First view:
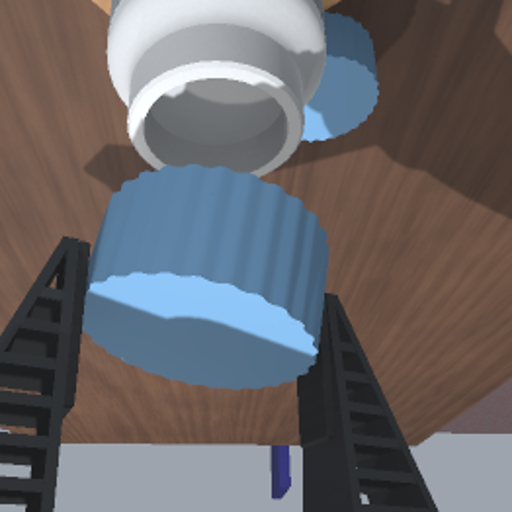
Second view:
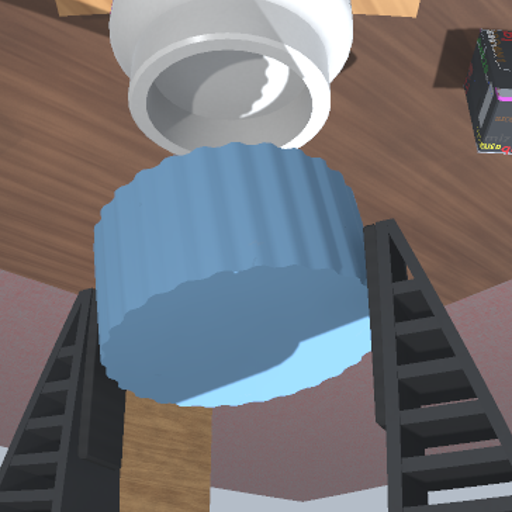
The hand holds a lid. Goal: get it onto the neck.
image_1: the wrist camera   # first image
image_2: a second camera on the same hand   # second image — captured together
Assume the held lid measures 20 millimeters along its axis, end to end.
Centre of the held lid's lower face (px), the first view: [215, 243]
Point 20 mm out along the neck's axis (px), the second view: [227, 203]
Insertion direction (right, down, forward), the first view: [0.01, -0.92, 0.40]
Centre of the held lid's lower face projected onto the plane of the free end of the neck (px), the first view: [216, 133]
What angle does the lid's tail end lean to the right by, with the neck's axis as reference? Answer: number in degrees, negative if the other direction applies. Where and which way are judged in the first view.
-10
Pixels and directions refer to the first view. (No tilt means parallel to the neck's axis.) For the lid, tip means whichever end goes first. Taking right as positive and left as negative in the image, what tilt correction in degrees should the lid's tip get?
-10°
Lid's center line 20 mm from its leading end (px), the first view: [194, 339]
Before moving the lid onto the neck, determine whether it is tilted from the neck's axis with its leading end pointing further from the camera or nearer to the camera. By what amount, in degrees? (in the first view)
Further, 4°
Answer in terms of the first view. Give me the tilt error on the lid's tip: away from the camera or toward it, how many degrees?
Away from the camera, 4°
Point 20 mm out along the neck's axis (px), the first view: [215, 217]
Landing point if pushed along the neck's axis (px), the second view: [229, 108]
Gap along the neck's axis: 25.7 mm
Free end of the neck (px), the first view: [215, 133]
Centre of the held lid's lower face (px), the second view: [226, 234]
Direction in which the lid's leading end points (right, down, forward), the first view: [0.19, -0.87, 0.45]
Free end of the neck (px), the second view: [229, 108]
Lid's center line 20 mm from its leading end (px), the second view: [246, 346]
